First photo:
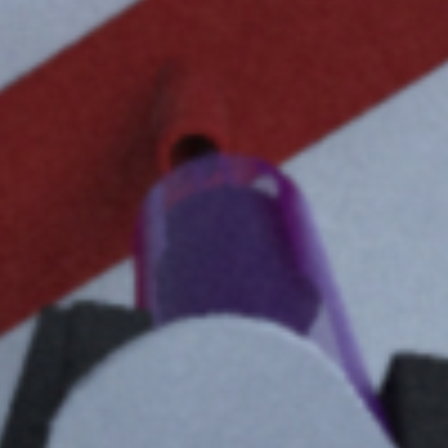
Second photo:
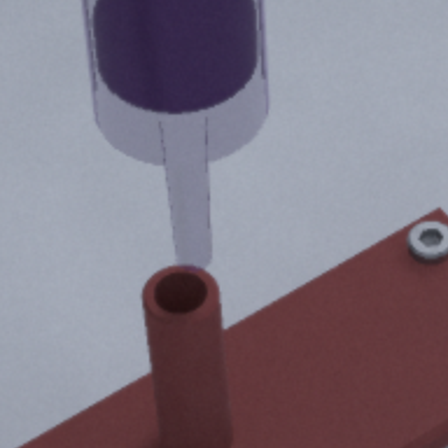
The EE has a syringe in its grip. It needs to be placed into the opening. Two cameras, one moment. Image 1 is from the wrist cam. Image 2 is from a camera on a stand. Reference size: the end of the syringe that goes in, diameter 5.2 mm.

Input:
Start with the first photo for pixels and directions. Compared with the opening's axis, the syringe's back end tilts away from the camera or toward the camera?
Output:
toward

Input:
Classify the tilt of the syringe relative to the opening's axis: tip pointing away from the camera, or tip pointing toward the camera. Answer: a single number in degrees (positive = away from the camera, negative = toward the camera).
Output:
3

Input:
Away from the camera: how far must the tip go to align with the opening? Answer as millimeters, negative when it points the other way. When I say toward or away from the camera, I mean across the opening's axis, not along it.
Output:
0

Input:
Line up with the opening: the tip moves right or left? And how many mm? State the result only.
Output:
left, 2 mm

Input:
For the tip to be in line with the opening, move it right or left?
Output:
left

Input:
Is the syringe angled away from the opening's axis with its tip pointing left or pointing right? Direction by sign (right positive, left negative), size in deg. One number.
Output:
-1
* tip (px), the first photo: [212, 169]
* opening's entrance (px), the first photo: [194, 158]
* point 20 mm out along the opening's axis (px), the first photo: [200, 221]
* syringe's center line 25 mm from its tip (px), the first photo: [225, 243]
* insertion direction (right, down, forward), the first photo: [-0.07, -0.46, 0.89]
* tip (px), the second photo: [193, 258]
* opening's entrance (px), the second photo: [180, 292]
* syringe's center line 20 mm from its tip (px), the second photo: [184, 135]
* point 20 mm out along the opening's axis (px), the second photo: [167, 180]
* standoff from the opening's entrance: 6 mm
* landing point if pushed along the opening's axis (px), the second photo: [197, 288]
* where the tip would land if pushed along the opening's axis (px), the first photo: [210, 153]

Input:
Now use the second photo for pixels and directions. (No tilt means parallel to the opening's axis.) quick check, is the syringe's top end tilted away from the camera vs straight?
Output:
yes
